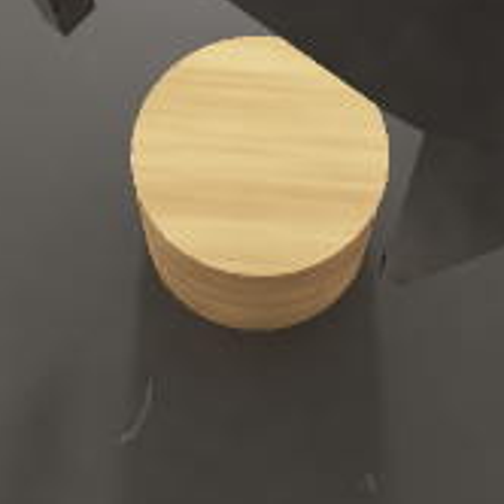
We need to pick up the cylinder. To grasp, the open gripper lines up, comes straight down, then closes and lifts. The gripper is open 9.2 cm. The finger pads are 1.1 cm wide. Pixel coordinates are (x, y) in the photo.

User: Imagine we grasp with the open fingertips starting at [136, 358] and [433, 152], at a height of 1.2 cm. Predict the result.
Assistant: It's held firmly, and lifts cleanly.
